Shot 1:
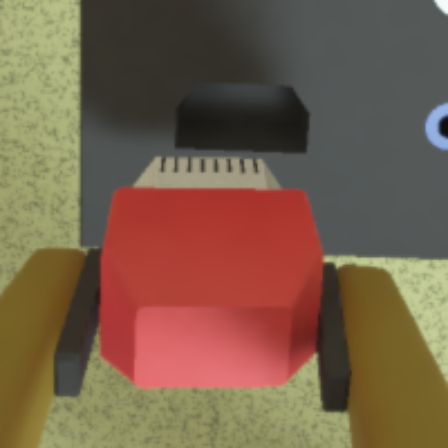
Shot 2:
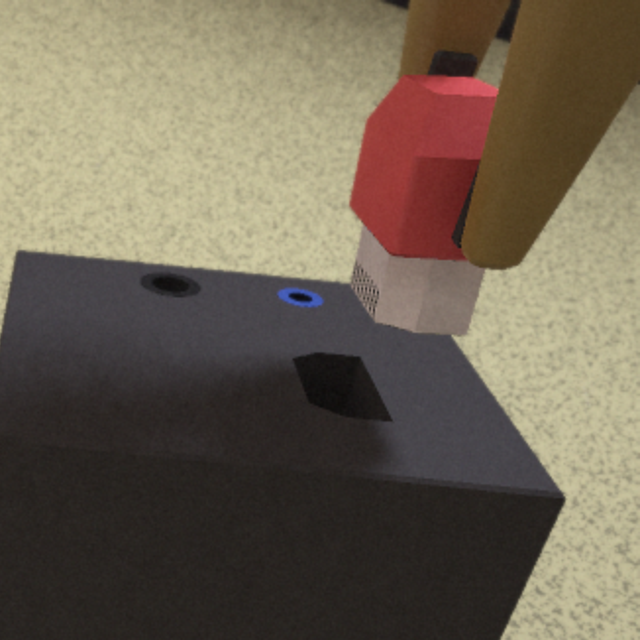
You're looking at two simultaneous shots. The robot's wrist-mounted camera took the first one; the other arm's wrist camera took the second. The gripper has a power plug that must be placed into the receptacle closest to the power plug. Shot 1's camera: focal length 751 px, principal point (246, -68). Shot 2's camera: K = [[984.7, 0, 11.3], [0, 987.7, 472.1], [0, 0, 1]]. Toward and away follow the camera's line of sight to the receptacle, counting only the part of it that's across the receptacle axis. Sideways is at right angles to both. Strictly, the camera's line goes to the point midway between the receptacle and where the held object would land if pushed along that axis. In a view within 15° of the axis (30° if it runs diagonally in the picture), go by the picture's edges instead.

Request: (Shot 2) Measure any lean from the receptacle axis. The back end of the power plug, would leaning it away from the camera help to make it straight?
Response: No
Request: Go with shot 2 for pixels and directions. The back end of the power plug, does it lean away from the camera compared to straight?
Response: Yes
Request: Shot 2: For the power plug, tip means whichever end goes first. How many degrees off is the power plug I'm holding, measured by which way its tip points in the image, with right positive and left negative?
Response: 3°
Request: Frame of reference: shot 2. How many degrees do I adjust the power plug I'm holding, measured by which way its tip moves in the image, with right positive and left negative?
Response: -3°
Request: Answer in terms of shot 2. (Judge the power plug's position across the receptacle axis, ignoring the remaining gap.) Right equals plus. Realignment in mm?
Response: -5.0 mm
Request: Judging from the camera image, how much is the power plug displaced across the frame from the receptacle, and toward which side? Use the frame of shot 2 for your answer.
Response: 5.0 mm toward the right
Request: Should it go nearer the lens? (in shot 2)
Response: No
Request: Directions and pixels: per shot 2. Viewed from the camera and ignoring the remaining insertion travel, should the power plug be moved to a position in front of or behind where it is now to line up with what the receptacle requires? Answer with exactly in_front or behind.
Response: behind
